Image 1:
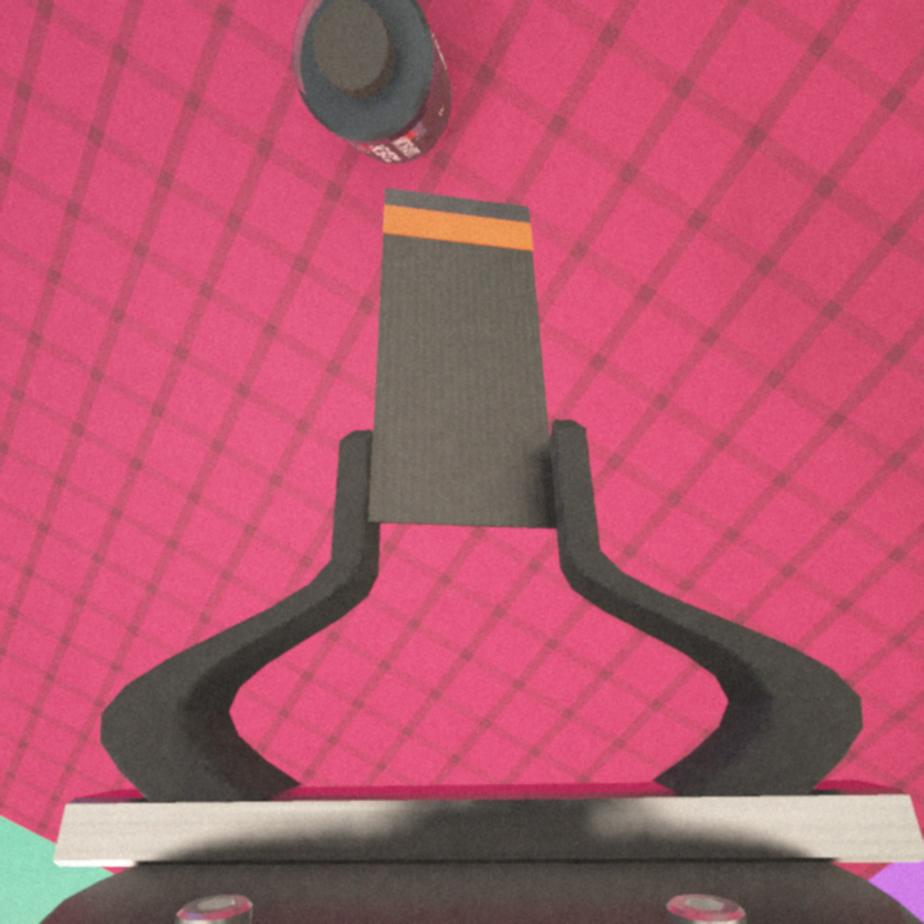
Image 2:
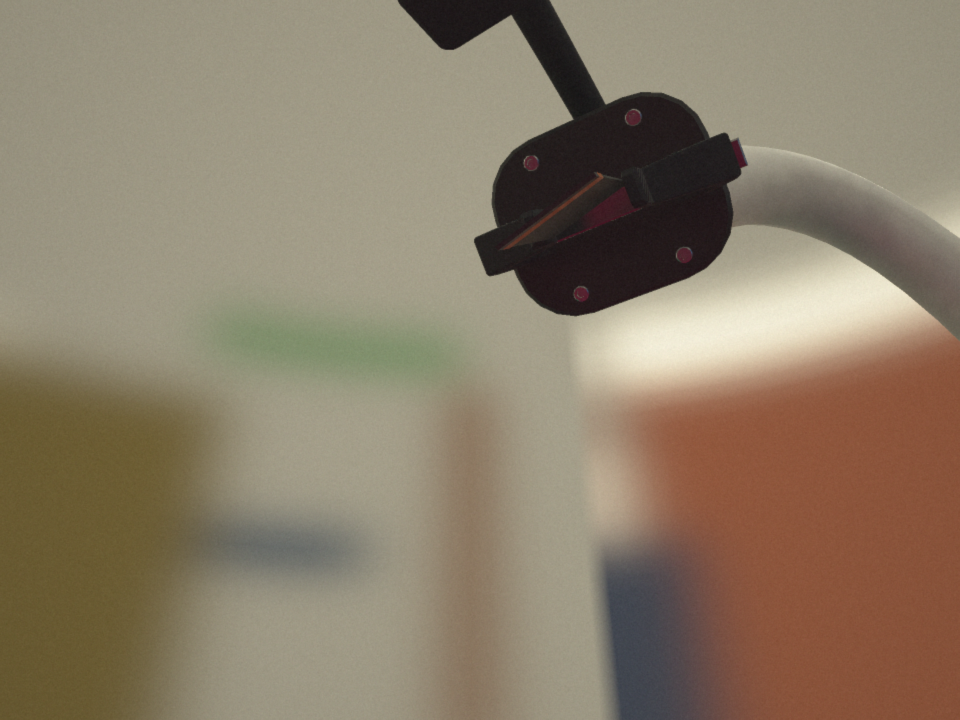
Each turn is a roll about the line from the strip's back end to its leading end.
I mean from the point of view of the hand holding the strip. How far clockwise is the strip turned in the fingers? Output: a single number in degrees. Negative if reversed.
14
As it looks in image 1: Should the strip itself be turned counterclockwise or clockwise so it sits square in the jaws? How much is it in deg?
counterclockwise, 14°
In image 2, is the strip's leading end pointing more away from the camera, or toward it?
toward
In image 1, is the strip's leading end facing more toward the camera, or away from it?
away
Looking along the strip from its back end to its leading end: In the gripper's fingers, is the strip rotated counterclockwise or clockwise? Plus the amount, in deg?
clockwise, 14°
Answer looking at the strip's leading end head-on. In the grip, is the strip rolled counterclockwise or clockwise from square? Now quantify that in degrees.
counterclockwise, 14°
